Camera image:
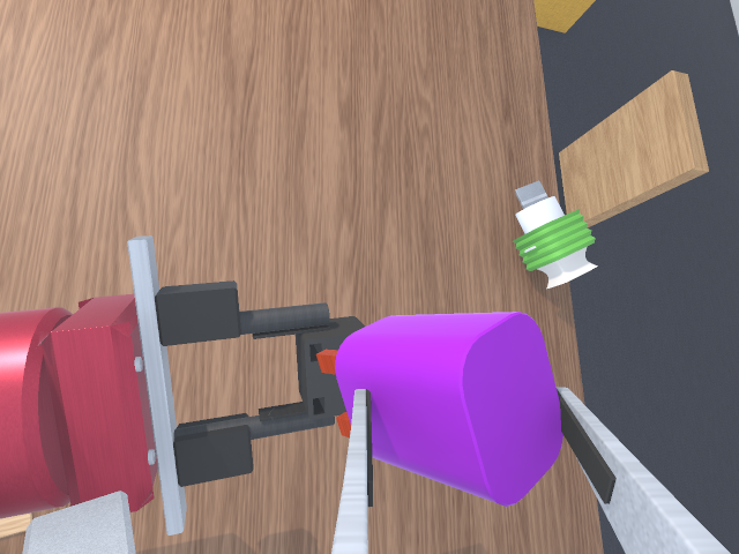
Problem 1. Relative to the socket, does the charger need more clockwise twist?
Yes.

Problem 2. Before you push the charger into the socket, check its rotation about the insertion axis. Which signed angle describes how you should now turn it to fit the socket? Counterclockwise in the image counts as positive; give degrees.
-10.9°

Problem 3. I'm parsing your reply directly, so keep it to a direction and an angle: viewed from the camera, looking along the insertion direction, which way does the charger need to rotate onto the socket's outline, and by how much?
clockwise 10.9°

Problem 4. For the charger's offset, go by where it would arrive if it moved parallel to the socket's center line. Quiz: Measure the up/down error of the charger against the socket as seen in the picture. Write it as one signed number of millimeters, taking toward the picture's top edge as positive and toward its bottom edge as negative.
+8 mm

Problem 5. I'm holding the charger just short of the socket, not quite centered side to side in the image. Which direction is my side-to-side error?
Leftward.

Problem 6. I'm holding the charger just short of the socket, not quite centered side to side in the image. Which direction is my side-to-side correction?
Rightward.

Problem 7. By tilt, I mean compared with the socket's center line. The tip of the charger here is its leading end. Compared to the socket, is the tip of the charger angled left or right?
Left.

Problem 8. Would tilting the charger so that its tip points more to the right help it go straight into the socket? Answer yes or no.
yes

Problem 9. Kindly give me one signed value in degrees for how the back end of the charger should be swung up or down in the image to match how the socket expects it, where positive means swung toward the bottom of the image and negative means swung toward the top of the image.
+13.4°

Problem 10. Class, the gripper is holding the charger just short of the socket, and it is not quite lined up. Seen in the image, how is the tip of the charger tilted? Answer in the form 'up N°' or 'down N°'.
down 13.4°

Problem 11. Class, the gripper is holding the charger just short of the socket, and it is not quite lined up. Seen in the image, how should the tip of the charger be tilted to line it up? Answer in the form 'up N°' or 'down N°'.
up 13.4°
